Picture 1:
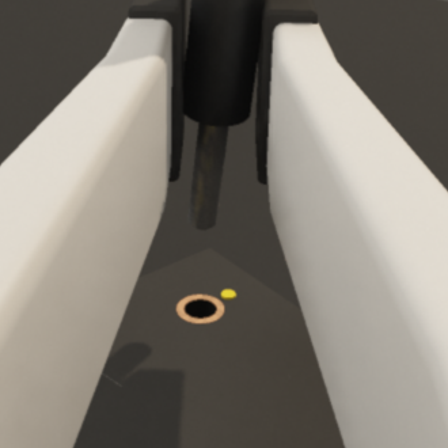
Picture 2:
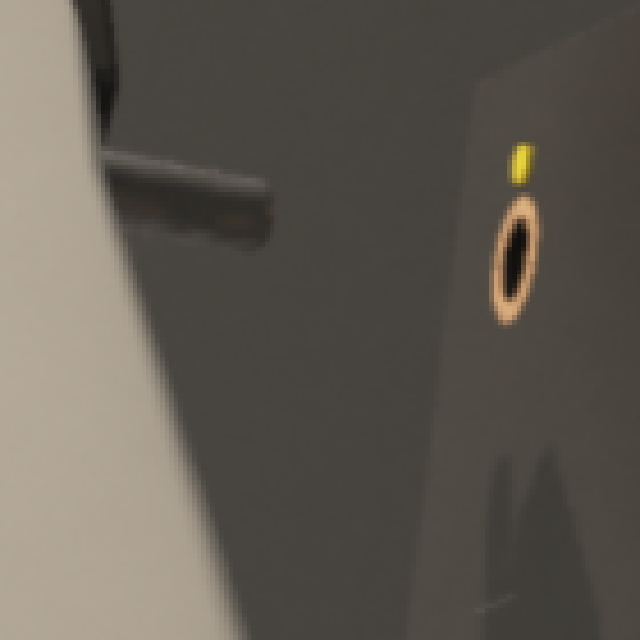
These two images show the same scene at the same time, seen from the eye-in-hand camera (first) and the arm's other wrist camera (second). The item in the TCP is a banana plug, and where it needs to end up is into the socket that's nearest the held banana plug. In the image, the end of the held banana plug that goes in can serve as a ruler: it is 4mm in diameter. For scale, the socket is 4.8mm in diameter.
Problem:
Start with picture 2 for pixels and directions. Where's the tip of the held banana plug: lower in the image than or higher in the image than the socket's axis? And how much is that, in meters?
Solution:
lower, 0.0001 m
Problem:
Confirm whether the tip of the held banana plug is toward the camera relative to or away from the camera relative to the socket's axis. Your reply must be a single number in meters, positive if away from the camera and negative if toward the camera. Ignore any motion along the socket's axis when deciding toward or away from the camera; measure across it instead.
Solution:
0.0000
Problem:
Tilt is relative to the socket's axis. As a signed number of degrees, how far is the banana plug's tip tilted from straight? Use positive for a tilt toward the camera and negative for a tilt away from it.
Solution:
-6.5°
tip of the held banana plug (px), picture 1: (201, 223)
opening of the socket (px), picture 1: (200, 308)
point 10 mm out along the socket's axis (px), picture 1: (201, 248)
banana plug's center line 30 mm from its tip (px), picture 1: (225, 24)
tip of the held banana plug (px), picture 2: (265, 219)
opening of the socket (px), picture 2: (515, 259)
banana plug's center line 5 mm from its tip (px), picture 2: (177, 202)
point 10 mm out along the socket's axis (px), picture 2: (335, 229)
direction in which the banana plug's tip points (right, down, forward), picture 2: [0.96, 0.18, 0.19]
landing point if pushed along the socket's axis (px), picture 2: (515, 261)
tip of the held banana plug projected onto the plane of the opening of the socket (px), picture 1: (199, 309)
